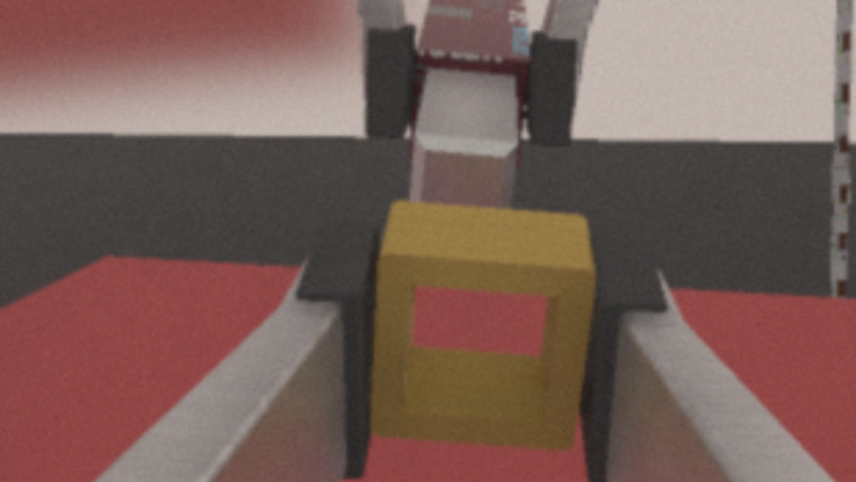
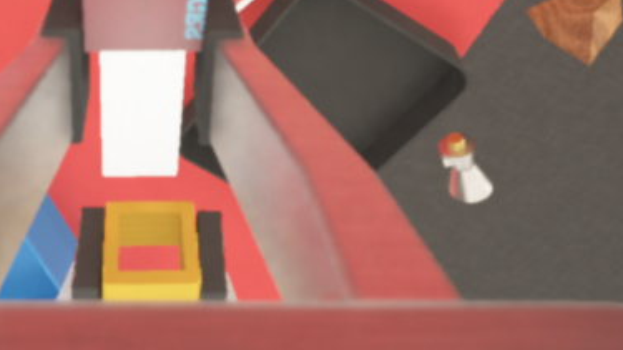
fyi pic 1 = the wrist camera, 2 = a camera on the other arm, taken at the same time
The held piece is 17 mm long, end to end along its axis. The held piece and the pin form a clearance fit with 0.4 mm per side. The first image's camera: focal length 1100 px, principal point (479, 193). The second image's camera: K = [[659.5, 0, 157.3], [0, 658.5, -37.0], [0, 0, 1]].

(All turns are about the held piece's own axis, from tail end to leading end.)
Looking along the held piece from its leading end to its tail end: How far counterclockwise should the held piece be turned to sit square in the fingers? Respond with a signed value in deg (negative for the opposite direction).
-3.0
